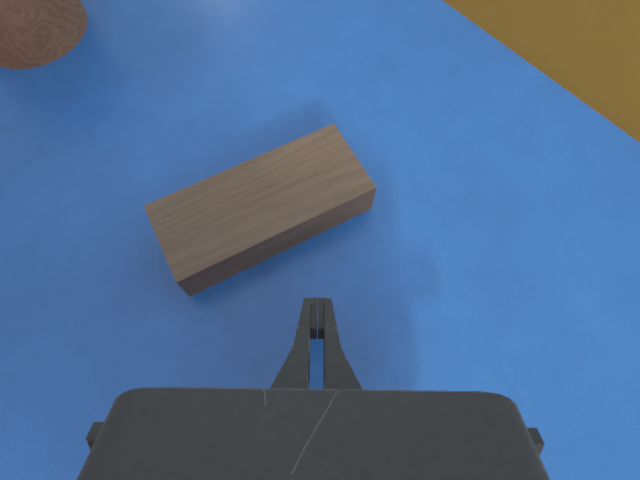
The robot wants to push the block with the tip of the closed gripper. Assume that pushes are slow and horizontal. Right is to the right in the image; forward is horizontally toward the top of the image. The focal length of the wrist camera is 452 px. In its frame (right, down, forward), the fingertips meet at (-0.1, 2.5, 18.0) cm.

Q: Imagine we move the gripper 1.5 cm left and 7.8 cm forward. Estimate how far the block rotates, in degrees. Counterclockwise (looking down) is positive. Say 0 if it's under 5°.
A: 47

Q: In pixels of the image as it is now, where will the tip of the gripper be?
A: (286, 140)

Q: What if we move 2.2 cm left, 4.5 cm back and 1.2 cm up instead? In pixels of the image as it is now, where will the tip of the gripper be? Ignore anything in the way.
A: (252, 424)

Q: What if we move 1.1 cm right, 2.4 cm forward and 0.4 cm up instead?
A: (345, 242)

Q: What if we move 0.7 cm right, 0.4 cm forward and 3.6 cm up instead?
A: (338, 262)

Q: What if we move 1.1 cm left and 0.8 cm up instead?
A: (287, 296)

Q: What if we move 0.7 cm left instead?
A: (300, 302)

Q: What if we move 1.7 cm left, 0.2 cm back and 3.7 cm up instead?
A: (264, 276)
